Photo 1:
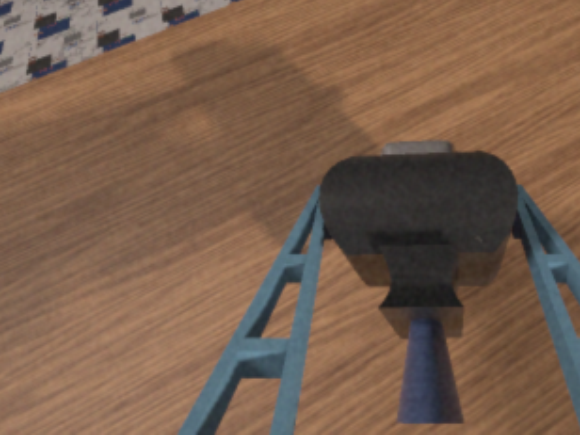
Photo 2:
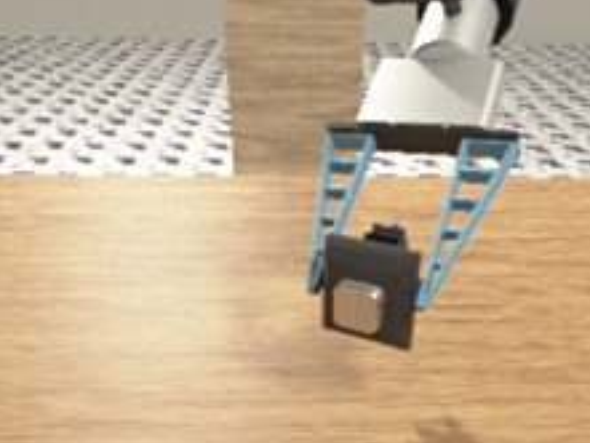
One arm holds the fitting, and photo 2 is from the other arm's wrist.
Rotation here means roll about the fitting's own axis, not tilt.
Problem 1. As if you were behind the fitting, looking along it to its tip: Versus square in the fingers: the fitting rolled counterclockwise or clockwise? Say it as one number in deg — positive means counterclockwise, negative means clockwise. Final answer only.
5.9

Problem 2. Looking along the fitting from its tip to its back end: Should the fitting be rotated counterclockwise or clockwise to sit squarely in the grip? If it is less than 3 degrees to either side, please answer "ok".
counterclockwise
